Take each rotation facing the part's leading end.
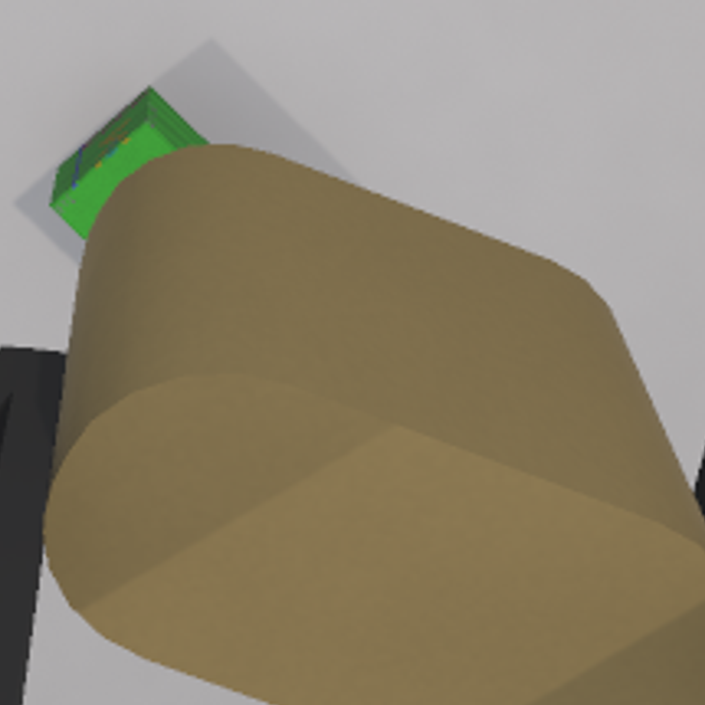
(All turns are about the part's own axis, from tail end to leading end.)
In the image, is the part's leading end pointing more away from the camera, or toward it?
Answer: away

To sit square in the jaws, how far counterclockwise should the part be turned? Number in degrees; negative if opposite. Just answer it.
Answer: -16

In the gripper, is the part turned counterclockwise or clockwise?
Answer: counterclockwise
